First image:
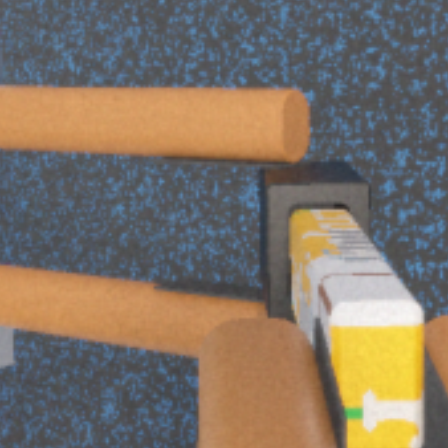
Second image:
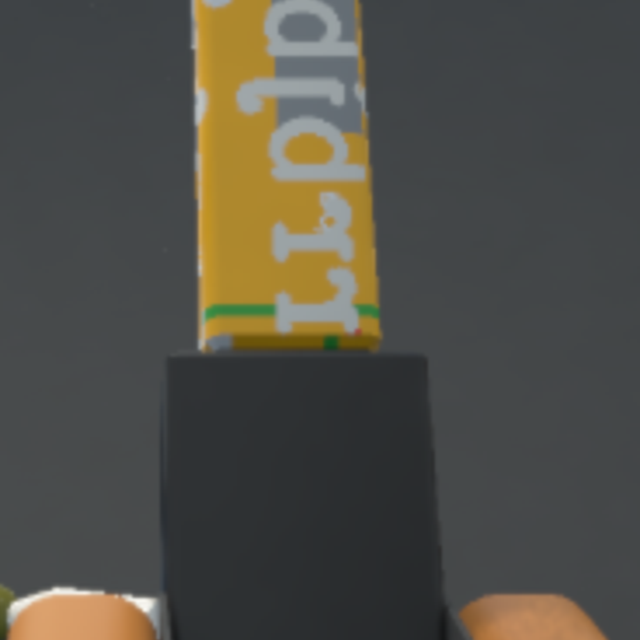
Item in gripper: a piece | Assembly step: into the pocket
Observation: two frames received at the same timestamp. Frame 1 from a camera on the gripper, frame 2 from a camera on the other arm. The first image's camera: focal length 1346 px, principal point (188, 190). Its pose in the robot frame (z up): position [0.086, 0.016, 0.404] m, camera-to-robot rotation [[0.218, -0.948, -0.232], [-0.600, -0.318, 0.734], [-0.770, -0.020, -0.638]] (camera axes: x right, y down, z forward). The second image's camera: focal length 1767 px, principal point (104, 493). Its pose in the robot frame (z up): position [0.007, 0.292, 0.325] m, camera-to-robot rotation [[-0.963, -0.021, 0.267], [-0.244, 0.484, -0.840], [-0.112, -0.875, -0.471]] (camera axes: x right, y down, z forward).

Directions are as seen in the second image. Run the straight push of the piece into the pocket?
Yes. It's lined up and straight, so guide it straight in.
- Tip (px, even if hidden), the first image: (320, 259)
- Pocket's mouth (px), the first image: (319, 255)
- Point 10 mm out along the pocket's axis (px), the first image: (324, 266)
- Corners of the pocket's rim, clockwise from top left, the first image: (286, 203), (350, 202), (351, 307), (288, 308)
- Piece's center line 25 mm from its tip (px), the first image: (335, 291)
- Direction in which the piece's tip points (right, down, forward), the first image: [0.02, -0.12, 0.99]
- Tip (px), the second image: (289, 365)
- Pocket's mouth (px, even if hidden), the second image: (287, 389)
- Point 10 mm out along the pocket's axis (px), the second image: (283, 288)
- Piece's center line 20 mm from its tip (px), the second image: (281, 170)
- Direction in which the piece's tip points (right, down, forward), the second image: [0.00, 0.93, -0.36]
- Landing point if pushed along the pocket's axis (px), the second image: (290, 389)
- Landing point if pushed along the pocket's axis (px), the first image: (319, 257)
